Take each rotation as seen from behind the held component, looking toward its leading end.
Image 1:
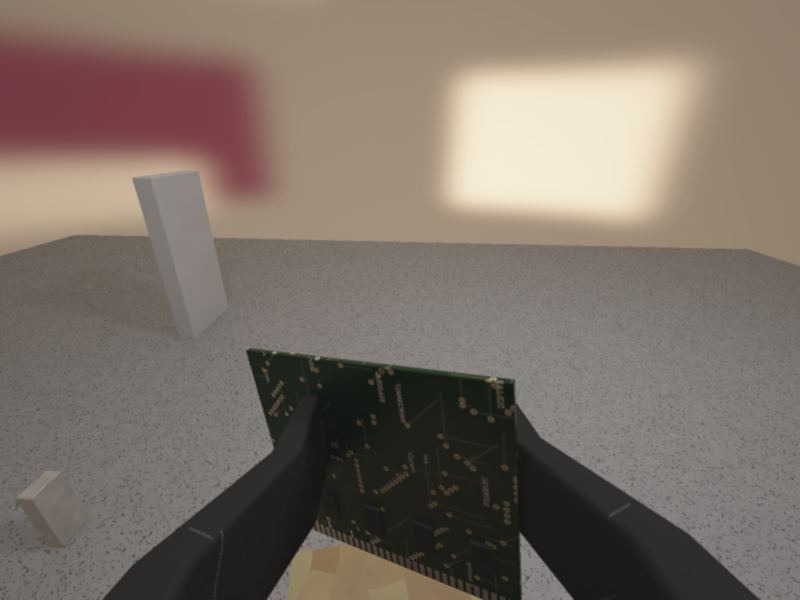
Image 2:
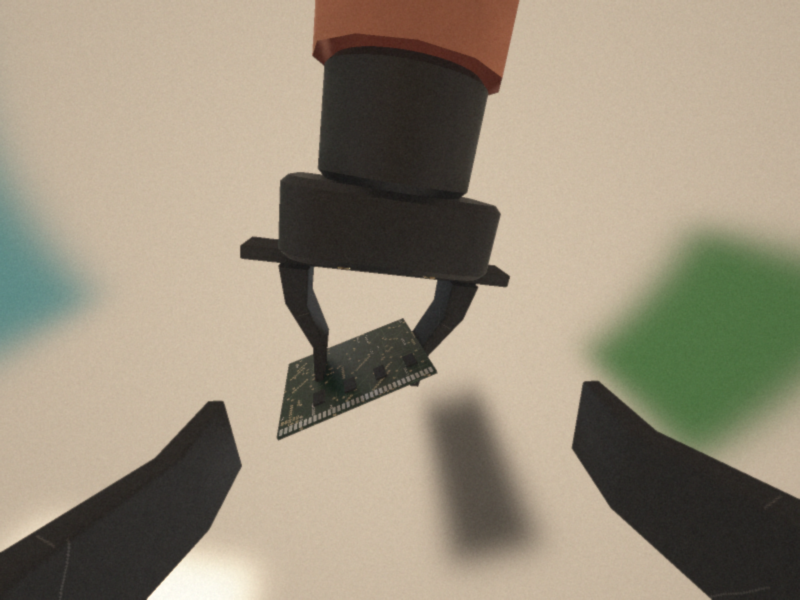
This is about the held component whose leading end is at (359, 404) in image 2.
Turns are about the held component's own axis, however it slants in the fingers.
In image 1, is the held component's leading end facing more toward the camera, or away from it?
away
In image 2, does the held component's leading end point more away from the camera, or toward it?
toward
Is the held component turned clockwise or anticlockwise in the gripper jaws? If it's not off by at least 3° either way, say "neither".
clockwise
